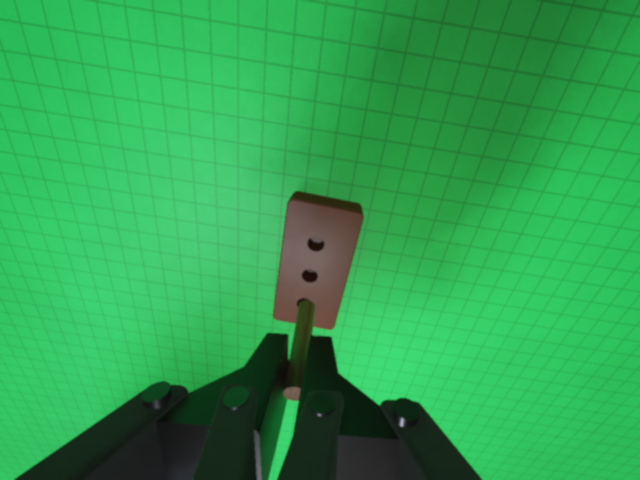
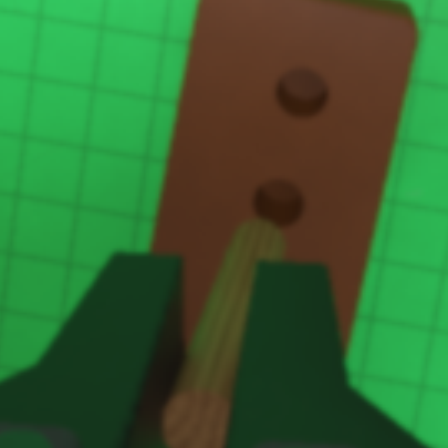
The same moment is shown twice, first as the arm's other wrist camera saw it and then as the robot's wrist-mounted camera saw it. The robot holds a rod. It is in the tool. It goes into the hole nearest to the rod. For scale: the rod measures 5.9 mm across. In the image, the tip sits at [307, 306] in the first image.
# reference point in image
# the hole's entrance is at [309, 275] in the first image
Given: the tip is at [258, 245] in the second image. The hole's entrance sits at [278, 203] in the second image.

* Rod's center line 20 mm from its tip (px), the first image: [300, 355]
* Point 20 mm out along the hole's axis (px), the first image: [302, 309]
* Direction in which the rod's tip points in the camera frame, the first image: [0.03, -0.46, 0.89]
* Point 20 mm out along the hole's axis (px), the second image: [261, 285]
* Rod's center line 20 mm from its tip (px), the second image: [226, 344]
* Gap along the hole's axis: 16 mm
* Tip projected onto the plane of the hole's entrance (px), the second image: [272, 186]
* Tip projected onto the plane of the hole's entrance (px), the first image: [311, 280]
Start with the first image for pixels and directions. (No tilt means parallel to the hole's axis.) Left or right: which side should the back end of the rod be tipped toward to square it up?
Left
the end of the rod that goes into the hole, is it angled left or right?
left
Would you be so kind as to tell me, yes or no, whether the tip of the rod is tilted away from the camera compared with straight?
No
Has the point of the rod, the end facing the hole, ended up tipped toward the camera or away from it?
Toward the camera
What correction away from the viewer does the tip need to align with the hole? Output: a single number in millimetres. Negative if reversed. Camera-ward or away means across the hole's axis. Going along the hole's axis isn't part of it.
-2
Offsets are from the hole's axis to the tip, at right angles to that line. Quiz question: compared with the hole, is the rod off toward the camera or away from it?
Away from it
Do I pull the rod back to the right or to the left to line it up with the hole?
left
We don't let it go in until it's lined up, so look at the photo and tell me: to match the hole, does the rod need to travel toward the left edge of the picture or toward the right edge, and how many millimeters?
Toward the left edge, 1 mm
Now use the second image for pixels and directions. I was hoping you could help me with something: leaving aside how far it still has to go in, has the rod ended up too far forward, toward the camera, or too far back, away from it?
forward
